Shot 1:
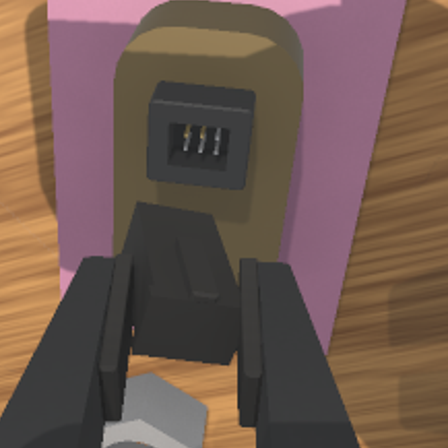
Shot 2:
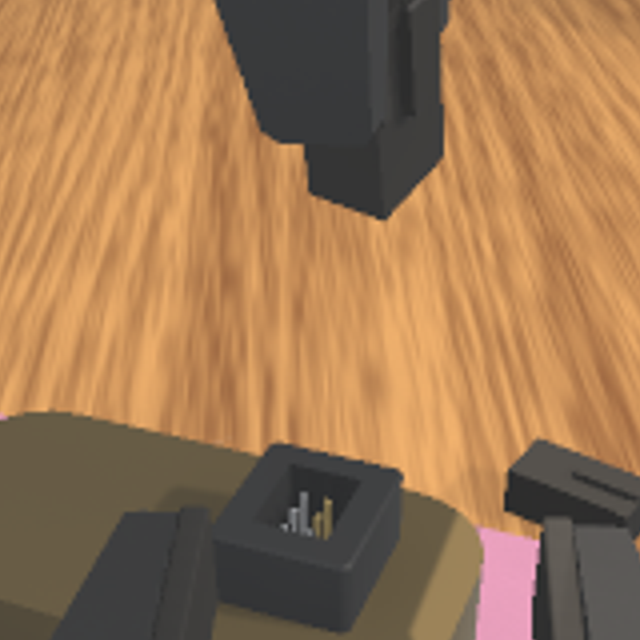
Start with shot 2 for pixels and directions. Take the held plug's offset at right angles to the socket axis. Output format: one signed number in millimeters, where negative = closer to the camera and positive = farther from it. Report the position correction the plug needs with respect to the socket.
2.2

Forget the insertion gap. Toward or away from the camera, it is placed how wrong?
Too much toward the camera

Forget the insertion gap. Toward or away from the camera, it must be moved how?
Away from the camera

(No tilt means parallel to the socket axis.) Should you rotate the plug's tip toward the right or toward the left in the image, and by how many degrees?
Toward the left, 5°

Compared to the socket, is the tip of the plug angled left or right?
Right.

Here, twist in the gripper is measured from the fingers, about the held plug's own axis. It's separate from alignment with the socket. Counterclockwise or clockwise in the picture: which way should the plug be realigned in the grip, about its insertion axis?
counterclockwise

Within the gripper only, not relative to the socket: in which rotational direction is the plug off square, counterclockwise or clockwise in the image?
Clockwise

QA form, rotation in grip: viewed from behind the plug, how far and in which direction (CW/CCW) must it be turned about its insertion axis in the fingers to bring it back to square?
16° CCW

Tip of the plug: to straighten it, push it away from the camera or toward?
Toward

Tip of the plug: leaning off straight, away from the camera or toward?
Away

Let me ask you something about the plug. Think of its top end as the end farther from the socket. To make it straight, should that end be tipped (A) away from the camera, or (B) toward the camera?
A

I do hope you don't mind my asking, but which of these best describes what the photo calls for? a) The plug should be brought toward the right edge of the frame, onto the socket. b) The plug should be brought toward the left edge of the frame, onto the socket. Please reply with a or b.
b

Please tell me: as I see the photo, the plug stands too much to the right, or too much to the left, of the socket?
Too much to the right

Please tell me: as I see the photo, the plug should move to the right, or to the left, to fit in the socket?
To the left

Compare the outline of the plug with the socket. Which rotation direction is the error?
Clockwise

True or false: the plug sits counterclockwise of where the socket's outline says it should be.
False.

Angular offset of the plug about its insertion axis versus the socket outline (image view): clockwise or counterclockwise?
clockwise
